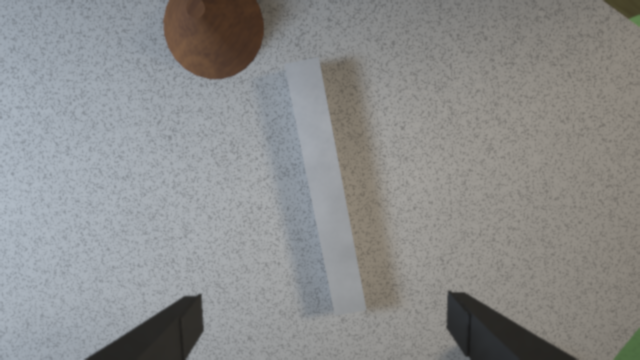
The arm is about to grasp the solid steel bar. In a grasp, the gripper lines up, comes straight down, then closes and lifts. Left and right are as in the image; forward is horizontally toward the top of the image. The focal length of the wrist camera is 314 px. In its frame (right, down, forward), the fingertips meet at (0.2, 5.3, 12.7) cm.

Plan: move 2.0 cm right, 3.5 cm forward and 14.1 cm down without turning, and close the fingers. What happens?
It's held firmly, and lifts cleanly.

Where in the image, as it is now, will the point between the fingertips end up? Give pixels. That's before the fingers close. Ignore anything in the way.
(346, 181)

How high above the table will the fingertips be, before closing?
0.6 cm
